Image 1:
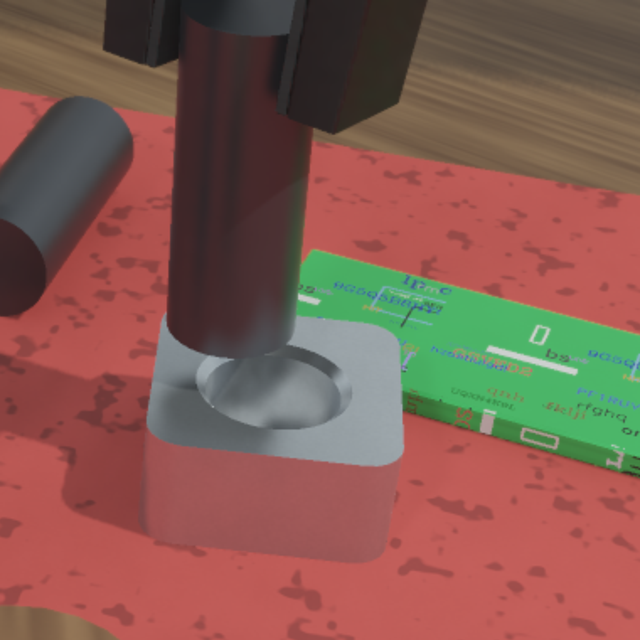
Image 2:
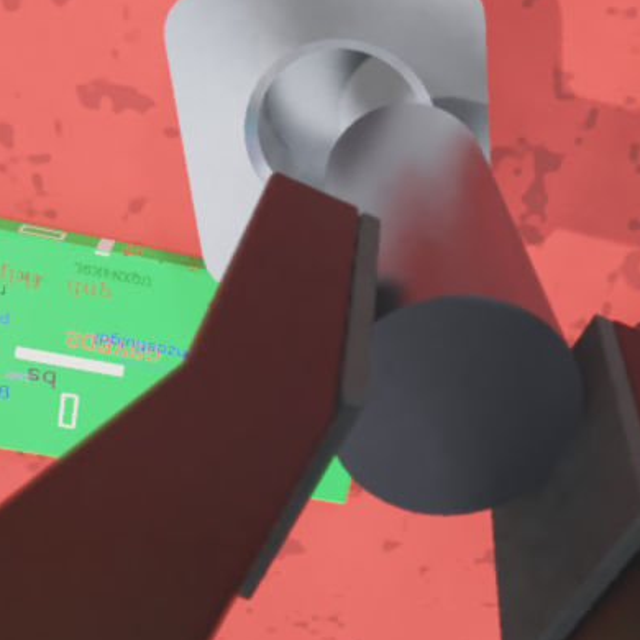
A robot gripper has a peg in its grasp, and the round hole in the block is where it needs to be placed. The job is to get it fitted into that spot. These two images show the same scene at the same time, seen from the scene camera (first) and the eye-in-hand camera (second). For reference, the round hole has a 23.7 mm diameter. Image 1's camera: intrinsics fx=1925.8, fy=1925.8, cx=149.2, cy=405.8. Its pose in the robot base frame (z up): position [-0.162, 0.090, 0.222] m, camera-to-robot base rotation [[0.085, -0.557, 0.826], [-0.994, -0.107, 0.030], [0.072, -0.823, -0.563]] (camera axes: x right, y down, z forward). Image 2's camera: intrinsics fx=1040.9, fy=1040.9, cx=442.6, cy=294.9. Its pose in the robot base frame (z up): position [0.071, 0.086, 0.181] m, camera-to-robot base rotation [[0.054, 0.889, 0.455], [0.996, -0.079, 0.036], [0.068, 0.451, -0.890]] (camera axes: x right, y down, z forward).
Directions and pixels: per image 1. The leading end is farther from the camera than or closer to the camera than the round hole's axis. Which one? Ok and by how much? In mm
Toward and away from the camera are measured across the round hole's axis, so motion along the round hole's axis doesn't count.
4 mm farther
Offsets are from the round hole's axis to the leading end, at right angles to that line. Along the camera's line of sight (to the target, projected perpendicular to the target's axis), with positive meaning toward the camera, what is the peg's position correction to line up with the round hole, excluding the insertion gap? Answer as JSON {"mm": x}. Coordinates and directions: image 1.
{"mm": 4}
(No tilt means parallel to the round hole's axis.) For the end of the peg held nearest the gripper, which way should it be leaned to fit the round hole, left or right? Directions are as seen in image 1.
right
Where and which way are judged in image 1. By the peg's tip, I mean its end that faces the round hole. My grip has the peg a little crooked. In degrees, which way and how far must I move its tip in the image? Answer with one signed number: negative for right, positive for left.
2°
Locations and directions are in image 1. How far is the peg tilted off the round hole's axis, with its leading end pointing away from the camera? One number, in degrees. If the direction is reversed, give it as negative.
1
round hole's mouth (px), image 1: [274, 384]
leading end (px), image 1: [230, 322]
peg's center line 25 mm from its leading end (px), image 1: [239, 195]
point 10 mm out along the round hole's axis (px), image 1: [280, 335]
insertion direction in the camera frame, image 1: [-0.07, 0.82, 0.56]
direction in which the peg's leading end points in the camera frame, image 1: [-0.03, 0.82, 0.58]
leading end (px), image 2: [406, 182]
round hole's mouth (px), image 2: [341, 135]
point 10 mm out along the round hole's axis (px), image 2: [339, 158]
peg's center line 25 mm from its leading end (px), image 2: [422, 256]
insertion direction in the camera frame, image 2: [-0.07, -0.45, 0.89]
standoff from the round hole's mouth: 9 mm
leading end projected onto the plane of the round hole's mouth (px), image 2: [404, 161]
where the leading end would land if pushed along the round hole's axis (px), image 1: [225, 364]
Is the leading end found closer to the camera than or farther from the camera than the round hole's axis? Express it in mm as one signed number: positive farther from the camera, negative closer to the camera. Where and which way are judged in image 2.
4
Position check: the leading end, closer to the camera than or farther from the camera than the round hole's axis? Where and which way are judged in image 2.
farther
